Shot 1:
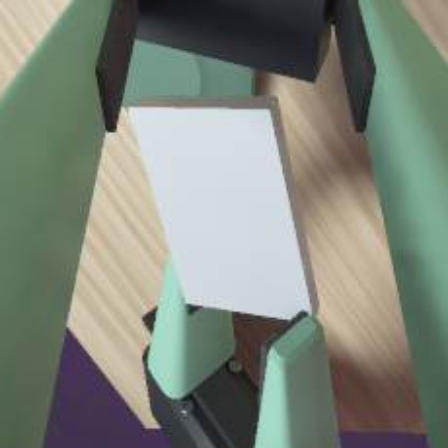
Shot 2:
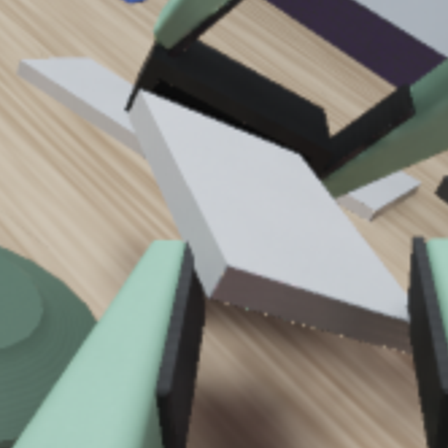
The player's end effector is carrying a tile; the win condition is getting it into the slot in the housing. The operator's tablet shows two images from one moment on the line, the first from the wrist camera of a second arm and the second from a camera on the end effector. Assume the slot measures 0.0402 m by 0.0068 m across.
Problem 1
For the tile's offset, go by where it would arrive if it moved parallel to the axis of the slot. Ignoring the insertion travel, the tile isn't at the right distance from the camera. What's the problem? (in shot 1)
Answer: It's too close to the camera.
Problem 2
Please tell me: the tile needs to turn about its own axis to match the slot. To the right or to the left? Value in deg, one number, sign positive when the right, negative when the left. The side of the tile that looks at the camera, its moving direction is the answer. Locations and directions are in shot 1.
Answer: 0
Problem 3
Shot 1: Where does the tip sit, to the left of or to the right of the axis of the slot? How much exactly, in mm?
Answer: left, 6 mm
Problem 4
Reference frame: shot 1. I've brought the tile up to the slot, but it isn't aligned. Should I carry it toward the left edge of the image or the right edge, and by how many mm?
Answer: The right edge, 6 mm
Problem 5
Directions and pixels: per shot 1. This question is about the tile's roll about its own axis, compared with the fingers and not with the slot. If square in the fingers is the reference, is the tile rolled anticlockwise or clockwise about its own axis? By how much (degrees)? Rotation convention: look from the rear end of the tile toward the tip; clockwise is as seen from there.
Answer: clockwise, 31°
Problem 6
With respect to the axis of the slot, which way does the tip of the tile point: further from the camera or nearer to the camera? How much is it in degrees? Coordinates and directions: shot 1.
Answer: further, 11°
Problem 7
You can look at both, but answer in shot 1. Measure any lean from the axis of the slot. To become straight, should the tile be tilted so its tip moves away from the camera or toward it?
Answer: It should be tilted so its tip moves toward the camera.
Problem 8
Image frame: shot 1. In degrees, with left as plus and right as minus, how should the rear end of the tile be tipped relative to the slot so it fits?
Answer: +13°
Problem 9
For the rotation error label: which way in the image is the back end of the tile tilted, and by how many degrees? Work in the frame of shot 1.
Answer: Right, 13°
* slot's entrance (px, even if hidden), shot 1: (224, 42)
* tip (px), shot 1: (199, 101)
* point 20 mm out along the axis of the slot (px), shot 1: (222, 106)
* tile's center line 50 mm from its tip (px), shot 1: (239, 257)
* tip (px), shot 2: (217, 136)
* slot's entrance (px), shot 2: (231, 132)
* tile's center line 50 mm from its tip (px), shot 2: (292, 256)
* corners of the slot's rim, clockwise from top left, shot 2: (159, 78), (311, 159), (297, 181), (146, 104)
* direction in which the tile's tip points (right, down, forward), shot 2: [-0.34, -0.53, 0.77]
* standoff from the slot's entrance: 17 mm
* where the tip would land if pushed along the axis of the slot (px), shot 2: (220, 109)
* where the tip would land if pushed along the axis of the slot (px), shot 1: (200, 46)
